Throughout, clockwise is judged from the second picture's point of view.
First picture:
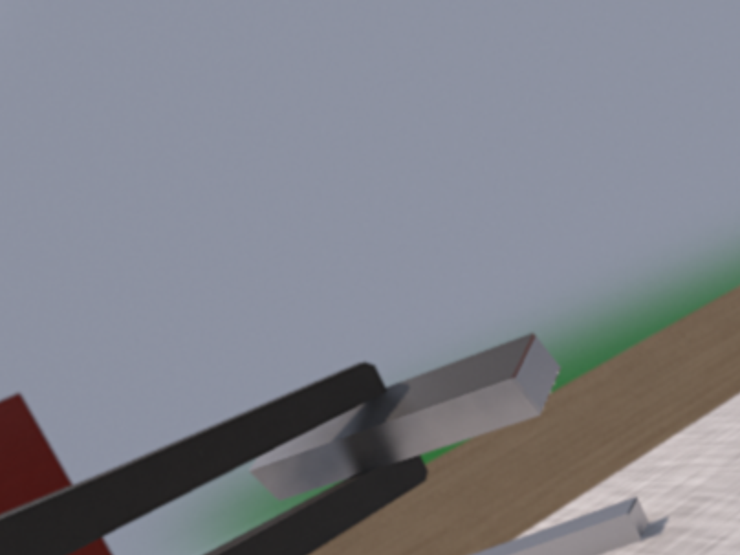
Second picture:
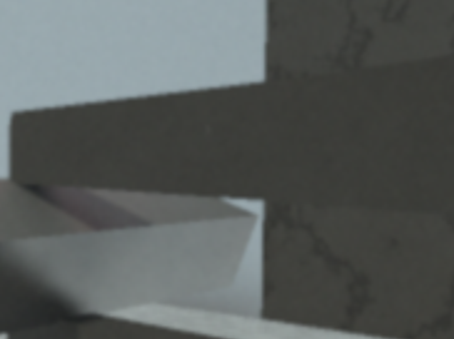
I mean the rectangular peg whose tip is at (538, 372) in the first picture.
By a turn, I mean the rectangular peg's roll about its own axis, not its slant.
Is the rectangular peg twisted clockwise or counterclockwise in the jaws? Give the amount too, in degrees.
clockwise, 21 degrees
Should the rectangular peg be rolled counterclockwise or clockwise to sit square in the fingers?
counterclockwise
